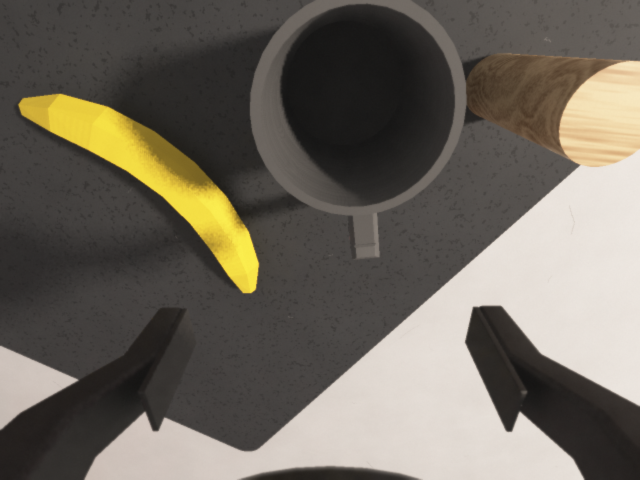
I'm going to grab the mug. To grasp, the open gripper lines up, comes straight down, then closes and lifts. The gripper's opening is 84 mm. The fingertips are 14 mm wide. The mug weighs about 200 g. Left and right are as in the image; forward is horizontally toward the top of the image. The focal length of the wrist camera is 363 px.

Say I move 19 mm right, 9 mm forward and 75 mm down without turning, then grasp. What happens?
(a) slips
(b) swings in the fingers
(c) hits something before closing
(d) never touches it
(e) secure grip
e

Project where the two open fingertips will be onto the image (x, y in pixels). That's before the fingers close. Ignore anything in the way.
[279, 204] and [456, 202]

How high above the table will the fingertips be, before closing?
57 mm
